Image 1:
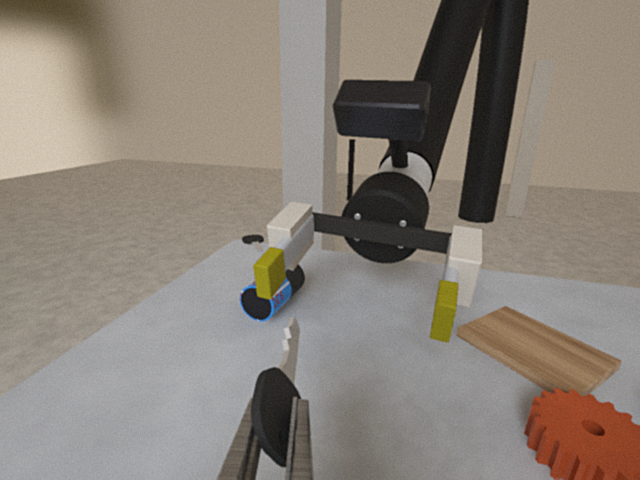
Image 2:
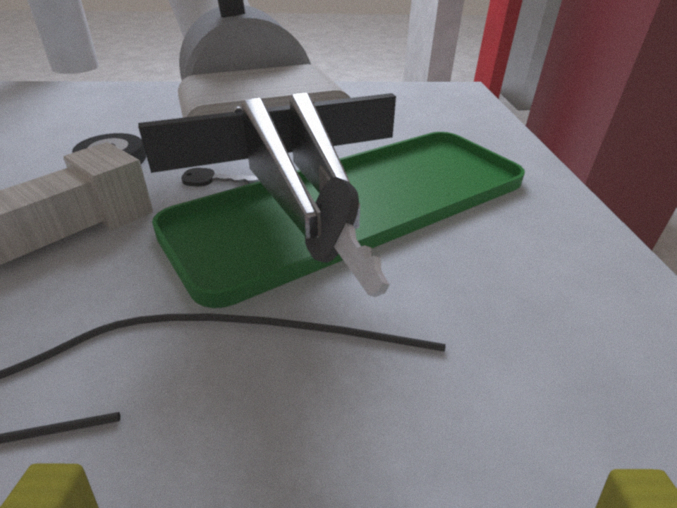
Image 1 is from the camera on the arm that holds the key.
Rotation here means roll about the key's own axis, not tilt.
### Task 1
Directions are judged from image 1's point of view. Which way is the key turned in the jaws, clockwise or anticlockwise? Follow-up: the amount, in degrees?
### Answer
30 deg anticlockwise
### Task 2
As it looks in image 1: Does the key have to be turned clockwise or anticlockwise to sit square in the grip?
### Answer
Clockwise
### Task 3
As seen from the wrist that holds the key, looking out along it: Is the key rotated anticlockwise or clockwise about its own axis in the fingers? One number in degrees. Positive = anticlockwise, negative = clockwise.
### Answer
30
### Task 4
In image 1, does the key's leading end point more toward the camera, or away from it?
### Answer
Away
